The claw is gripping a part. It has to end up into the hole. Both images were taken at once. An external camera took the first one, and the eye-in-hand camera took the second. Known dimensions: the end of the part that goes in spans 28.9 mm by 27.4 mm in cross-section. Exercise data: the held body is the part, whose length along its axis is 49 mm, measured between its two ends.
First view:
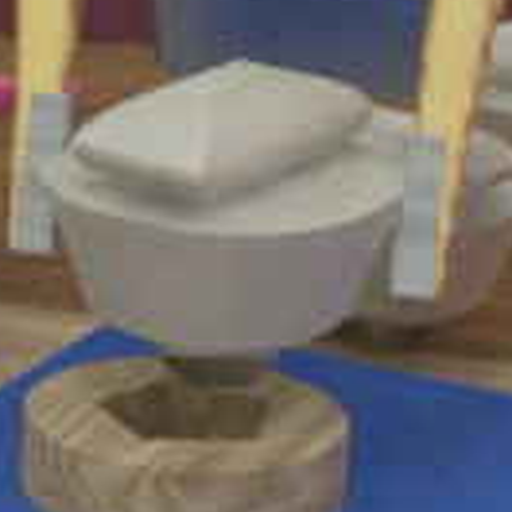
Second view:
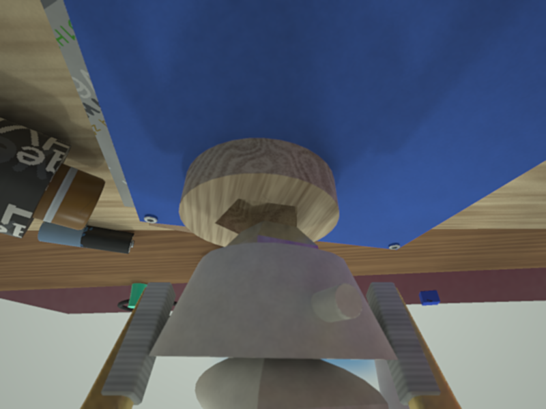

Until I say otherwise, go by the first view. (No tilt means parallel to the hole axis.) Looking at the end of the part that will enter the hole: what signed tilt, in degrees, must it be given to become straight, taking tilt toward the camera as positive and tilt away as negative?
2°
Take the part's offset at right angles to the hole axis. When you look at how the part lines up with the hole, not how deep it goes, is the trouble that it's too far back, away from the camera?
Yes
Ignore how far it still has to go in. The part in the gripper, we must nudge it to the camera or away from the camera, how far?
To the camera, 4 mm.
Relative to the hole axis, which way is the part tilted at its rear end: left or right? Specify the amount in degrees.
Left, 1°
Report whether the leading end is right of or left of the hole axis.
Right
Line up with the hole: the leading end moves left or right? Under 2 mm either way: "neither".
Left
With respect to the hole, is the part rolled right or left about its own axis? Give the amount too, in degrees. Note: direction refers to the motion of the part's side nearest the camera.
Left, 10°
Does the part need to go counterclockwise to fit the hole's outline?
Yes
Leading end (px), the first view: x=216, y=369
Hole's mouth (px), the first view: x=186, y=411
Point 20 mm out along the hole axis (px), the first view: x=193, y=294
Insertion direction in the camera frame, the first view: [-0.05, 0.98, 0.19]
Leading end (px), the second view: x=270, y=233
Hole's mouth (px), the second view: x=259, y=221
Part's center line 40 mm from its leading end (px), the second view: x=268, y=389
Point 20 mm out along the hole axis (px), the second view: x=257, y=281
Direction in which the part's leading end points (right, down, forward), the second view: [0.01, -0.86, 0.51]
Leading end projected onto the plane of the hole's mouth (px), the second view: x=270, y=215
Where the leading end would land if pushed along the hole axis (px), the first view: x=213, y=405
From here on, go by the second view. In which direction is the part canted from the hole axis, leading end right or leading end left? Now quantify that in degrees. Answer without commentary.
0°
